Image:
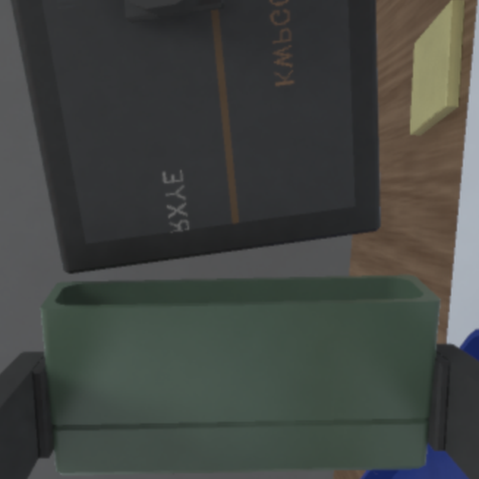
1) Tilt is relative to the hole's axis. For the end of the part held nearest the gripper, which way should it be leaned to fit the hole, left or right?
right
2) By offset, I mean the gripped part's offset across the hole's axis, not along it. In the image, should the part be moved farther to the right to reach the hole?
Yes
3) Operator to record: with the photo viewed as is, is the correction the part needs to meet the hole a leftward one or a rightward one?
Rightward
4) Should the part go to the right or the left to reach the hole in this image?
The right
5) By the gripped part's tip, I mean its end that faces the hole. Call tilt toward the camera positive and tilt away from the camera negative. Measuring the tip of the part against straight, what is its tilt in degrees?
-4.0°
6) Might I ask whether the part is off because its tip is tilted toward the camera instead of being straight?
No
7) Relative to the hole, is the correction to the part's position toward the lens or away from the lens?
Toward the lens
